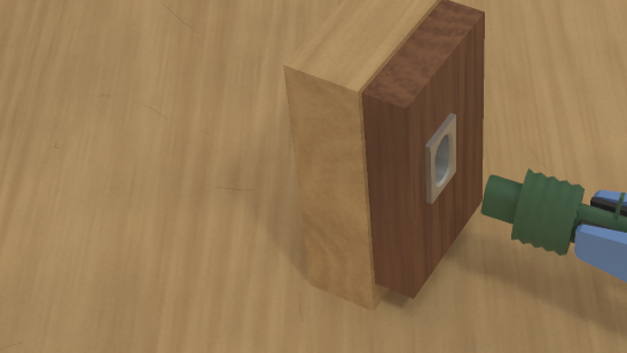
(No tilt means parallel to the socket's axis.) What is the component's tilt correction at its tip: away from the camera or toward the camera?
The tip needs 11° away from the camera.
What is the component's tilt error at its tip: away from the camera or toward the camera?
The tip is off by 11° toward the camera.
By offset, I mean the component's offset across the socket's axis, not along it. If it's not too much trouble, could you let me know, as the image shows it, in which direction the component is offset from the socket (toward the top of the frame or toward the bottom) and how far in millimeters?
Toward the bottom of the frame, 4.8 mm
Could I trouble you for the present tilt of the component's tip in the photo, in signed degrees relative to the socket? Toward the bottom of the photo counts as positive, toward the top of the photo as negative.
+3°
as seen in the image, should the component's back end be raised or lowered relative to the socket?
it should be lowered.
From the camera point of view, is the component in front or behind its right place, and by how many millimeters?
Behind, 7.2 mm
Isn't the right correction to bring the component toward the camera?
Yes
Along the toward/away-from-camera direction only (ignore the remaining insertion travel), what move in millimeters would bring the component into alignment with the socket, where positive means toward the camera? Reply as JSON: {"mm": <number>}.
{"mm": 7.2}
